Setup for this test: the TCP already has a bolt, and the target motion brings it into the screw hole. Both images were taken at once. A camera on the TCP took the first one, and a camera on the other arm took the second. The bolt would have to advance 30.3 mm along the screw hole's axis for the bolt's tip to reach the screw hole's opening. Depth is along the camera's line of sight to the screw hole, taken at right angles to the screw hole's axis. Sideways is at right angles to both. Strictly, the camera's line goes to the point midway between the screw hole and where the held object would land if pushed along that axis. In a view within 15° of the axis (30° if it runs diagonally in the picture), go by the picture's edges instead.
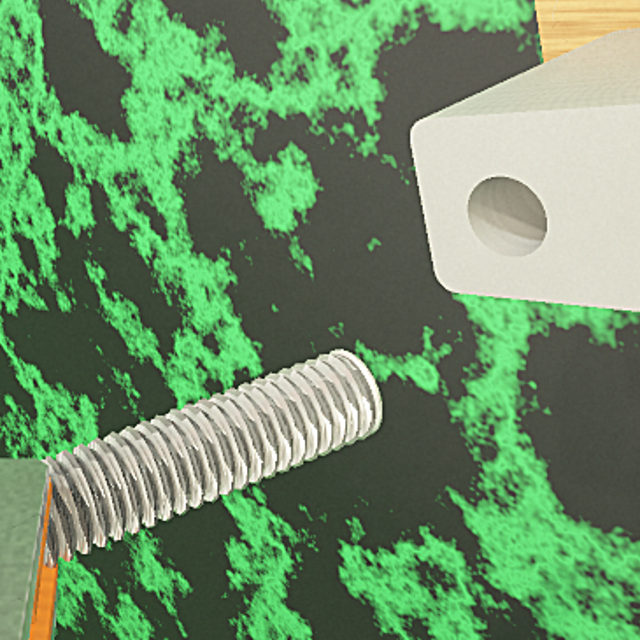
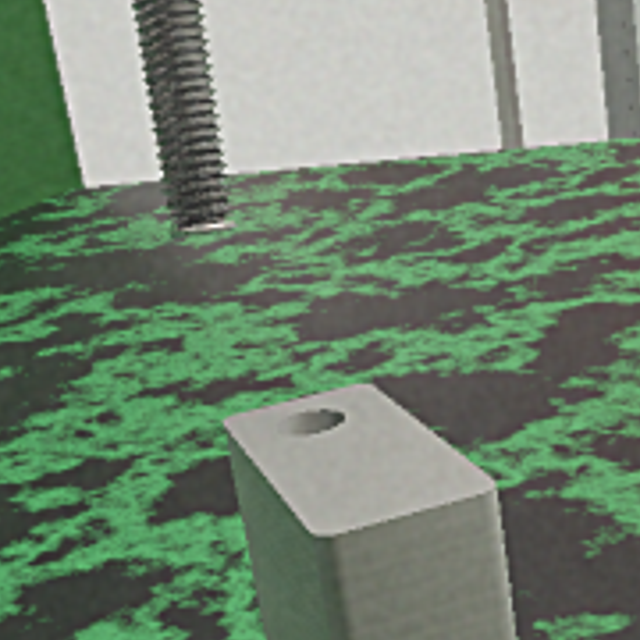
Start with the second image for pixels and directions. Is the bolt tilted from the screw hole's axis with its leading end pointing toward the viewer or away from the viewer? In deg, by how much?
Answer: 14.0° toward
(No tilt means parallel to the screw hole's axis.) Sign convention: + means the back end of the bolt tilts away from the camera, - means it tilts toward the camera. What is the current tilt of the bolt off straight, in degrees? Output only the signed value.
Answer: +14.0
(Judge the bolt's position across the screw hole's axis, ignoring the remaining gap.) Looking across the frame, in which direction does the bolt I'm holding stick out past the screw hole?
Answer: To the left.
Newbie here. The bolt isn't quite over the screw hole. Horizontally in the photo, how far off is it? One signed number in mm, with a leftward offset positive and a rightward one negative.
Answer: +10.1 mm
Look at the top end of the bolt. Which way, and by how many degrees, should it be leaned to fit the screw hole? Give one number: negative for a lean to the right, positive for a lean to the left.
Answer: +1.7°
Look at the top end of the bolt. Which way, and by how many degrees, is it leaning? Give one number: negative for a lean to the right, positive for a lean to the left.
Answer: -1.7°
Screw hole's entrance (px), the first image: [506, 217]
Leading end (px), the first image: [355, 391]
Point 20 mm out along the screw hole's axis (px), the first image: [411, 275]
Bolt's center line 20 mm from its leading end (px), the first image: [197, 453]
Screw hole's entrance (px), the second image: [309, 422]
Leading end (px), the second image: [202, 233]
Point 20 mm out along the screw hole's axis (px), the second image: [286, 291]
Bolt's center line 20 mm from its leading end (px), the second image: [180, 89]
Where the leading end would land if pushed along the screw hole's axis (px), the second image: [241, 434]
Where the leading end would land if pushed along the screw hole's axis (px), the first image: [501, 288]
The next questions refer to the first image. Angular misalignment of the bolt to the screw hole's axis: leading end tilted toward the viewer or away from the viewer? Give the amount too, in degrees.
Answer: 8.9° toward
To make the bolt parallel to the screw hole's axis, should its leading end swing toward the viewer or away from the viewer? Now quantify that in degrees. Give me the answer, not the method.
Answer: 8.9° away
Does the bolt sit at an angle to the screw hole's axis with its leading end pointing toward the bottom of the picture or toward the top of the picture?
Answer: Down
